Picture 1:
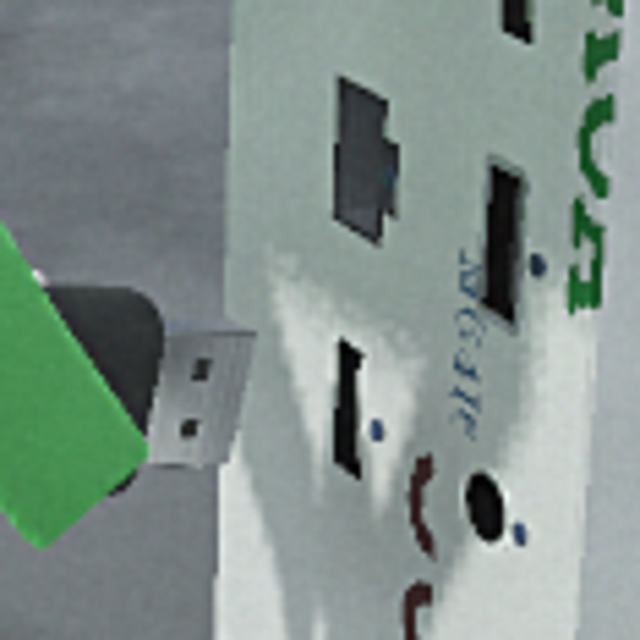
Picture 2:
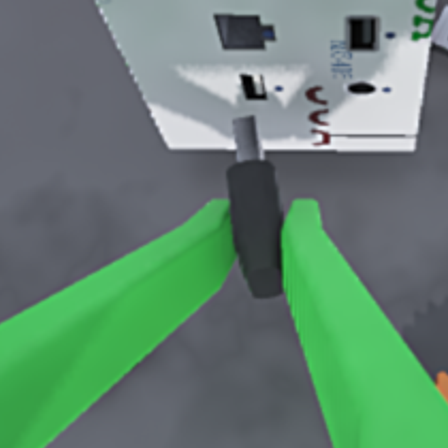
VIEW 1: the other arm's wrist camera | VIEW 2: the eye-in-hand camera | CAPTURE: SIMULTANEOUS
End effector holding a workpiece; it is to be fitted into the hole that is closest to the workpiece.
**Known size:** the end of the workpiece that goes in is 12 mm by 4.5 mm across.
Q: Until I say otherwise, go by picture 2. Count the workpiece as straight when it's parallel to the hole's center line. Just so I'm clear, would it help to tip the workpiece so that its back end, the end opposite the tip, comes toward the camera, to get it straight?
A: No
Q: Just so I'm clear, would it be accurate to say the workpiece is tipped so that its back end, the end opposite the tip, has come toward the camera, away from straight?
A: Yes
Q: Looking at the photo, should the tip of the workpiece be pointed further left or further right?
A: It should be pointed further right.
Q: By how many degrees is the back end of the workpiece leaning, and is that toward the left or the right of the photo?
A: 8°, toward the right.
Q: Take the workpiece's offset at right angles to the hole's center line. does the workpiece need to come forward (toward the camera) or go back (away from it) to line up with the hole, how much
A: back, 3.9 mm
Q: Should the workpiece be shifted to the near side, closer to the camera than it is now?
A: No
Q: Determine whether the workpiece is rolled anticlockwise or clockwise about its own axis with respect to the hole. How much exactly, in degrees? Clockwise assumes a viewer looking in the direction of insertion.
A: 2 deg anticlockwise
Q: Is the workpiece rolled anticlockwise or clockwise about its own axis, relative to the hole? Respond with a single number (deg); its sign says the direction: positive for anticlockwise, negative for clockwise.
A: 2
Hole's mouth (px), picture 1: (348, 408)
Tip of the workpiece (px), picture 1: (229, 390)
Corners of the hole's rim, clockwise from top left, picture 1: (338, 335), (365, 354), (359, 481), (332, 461)
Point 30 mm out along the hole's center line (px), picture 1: (43, 469)
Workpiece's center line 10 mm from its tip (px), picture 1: (140, 390)
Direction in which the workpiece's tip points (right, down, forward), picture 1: [0.75, 0.02, 0.66]
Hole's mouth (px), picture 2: (253, 87)
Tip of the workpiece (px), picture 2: (248, 134)
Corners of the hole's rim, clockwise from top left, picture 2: (238, 74), (262, 74), (267, 100), (245, 99)
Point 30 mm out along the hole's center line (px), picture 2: (244, 226)
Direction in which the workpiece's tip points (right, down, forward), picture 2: [-0.18, -0.78, 0.60]
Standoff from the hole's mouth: 12.3 mm
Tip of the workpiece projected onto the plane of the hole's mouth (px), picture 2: (251, 78)
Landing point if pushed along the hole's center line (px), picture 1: (350, 367)
